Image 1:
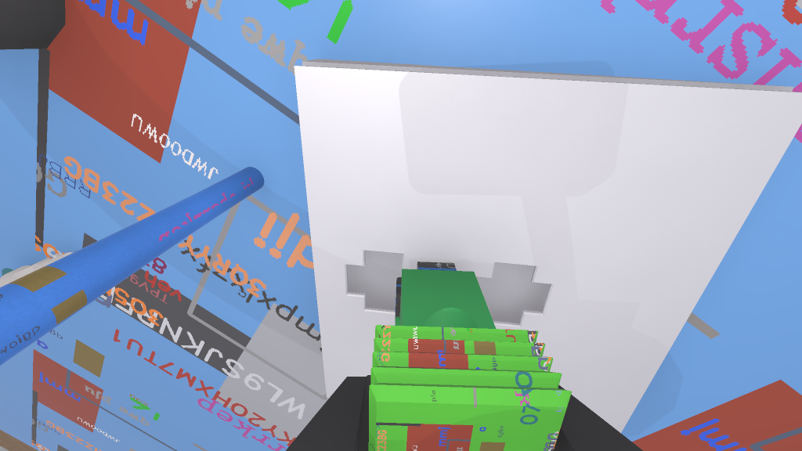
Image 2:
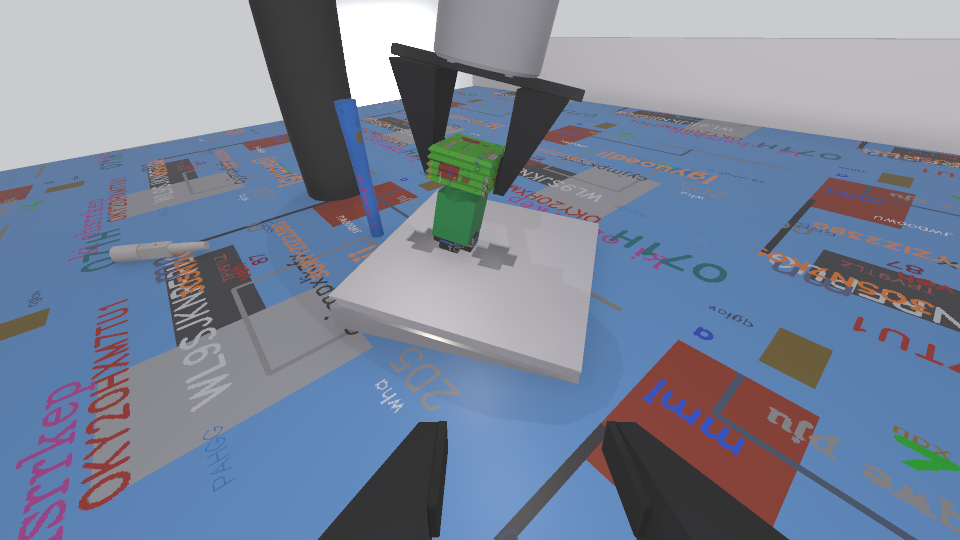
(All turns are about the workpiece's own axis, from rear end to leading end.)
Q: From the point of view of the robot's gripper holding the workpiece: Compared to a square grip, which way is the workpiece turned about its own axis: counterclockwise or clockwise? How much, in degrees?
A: 2° clockwise
